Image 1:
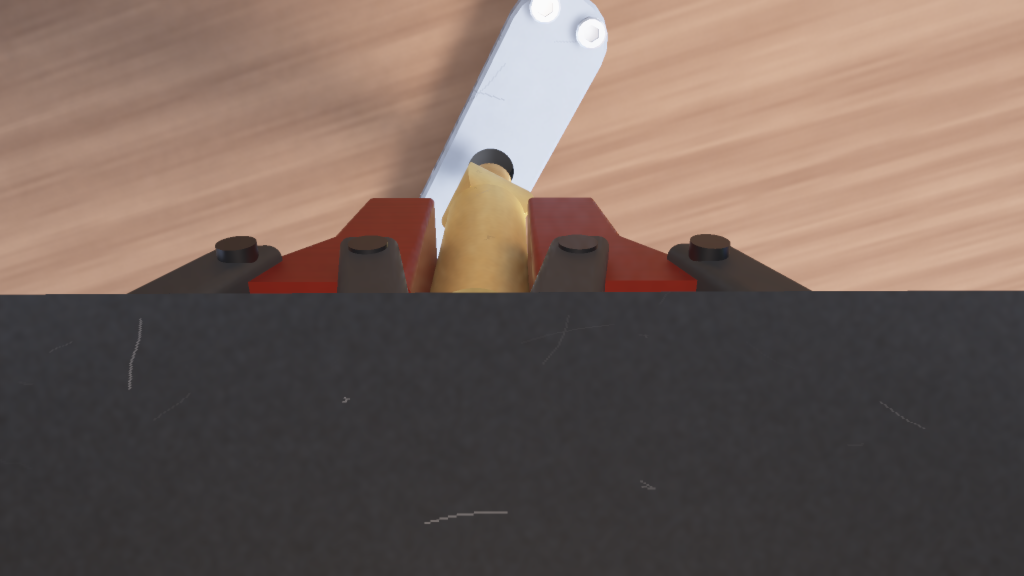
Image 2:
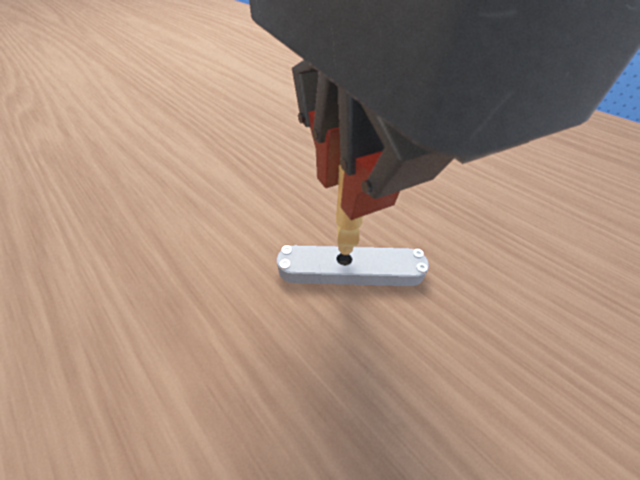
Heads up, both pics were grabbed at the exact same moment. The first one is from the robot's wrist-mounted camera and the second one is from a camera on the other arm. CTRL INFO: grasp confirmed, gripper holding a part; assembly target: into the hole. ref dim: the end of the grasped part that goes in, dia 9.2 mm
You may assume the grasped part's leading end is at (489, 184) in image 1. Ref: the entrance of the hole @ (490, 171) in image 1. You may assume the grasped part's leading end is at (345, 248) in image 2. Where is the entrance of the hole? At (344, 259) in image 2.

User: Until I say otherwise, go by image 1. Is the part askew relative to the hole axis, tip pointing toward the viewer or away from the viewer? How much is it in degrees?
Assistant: 0°
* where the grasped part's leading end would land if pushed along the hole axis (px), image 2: (344, 259)
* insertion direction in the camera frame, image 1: [0.00, -0.43, 0.90]
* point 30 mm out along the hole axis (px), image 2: (348, 224)
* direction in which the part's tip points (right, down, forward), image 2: [-0.01, 0.66, 0.75]
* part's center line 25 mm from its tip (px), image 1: (486, 225)
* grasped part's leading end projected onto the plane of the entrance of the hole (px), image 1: (490, 170)
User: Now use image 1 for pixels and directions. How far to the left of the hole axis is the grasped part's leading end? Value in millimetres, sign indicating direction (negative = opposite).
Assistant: 0
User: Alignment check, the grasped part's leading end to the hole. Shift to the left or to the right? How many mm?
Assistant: 0 mm
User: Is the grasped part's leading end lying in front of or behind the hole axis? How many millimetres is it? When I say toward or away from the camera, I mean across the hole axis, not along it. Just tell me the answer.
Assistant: 0 mm
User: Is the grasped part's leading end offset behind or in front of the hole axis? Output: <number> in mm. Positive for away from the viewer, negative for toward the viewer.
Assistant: 0
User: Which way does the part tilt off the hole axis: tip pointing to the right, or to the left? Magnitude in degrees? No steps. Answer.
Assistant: 0°
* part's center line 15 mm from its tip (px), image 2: (347, 231)
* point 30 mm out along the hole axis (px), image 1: (487, 217)
